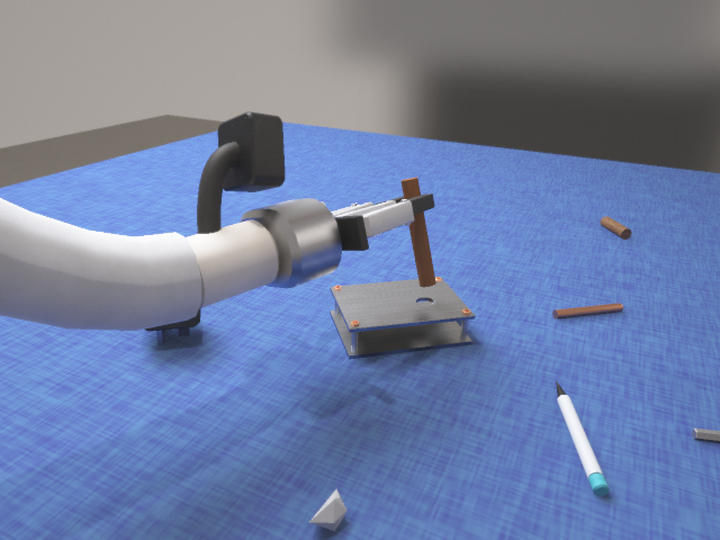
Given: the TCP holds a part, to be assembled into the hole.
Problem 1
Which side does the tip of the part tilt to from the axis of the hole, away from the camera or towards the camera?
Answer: Towards
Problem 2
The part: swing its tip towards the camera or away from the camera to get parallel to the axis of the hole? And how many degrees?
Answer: Away, 10 deg
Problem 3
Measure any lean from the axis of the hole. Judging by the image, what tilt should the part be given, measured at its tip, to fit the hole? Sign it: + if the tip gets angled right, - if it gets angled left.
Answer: -14°
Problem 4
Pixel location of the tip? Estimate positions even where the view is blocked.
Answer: (427,284)
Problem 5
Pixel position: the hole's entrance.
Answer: (425,301)
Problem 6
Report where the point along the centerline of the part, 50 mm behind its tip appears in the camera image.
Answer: (417,223)
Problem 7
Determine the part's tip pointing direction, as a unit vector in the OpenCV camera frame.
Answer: [0.20, 0.96, 0.21]
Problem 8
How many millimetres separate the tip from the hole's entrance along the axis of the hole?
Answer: 16 mm
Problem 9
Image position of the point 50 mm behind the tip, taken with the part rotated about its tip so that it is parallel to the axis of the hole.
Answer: (433,226)
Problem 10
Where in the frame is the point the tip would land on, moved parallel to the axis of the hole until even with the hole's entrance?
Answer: (426,301)
